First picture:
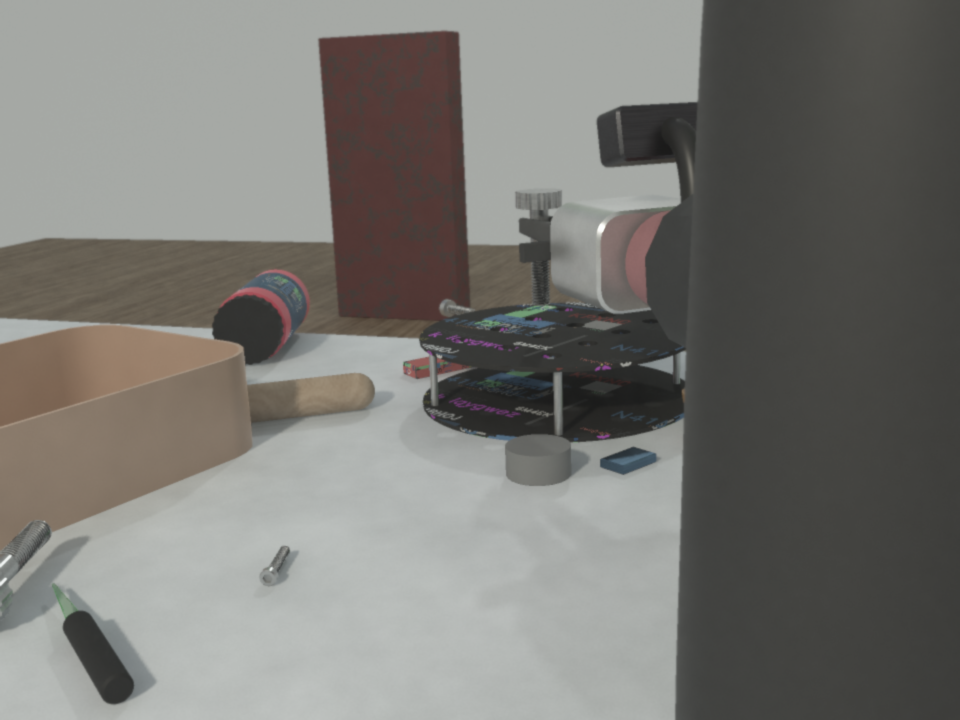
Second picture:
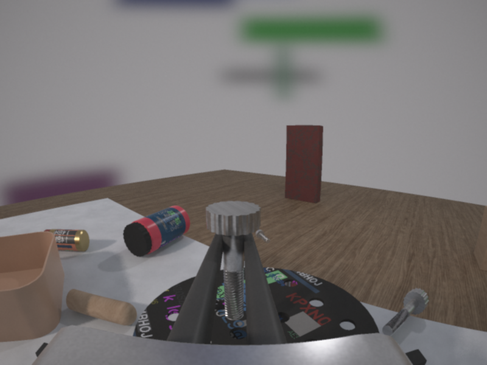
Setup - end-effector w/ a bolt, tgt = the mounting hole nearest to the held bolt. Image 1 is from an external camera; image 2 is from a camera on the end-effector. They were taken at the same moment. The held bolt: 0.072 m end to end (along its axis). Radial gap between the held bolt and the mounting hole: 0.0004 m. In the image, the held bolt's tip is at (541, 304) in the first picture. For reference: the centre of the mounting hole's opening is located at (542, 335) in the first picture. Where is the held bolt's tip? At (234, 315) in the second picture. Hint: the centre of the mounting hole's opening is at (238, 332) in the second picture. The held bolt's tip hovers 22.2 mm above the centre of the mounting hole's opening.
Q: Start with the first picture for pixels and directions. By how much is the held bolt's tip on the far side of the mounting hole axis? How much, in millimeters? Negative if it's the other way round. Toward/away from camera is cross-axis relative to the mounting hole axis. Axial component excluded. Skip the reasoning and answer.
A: -6
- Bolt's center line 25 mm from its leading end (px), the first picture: (540, 265)
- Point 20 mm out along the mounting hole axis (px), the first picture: (541, 305)
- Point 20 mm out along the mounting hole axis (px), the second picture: (238, 312)
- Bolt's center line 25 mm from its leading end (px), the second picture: (233, 283)
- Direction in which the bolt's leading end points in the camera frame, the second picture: [0.00, 0.98, 0.20]
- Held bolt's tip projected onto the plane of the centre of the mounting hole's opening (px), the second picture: (234, 338)
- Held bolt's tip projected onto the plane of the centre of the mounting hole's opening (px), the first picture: (541, 338)
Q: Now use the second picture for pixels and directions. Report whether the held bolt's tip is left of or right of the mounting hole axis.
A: Left
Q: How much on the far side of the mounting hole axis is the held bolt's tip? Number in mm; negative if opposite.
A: -5
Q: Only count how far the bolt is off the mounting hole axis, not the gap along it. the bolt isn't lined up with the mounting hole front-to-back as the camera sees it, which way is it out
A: forward, toward the camera
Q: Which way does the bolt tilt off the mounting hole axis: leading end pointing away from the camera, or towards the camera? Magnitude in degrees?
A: 0 degrees
